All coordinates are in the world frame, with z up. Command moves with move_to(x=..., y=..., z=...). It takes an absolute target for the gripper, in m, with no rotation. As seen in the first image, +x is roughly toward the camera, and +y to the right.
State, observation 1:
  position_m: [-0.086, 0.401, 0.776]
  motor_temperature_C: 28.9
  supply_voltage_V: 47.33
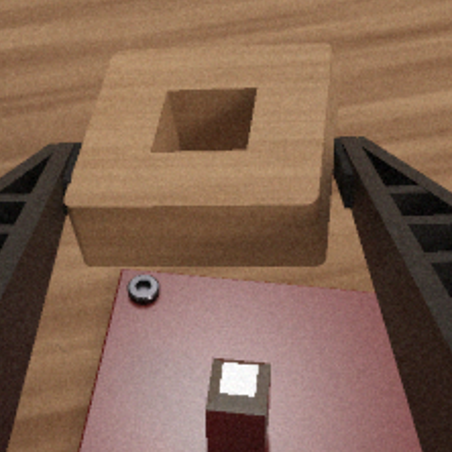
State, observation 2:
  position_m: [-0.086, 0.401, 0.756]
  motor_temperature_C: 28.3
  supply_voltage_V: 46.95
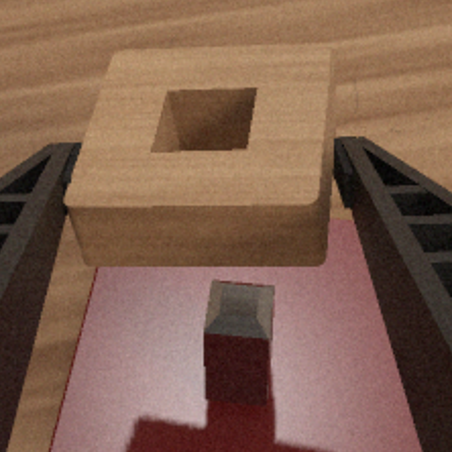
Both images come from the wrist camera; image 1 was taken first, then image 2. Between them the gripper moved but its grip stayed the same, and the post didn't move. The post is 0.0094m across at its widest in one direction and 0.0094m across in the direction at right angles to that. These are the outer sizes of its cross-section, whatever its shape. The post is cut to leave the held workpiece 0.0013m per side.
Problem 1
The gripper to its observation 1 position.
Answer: move_to(x=-0.086, y=0.401, z=0.776)

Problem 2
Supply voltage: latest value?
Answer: 46.95 V
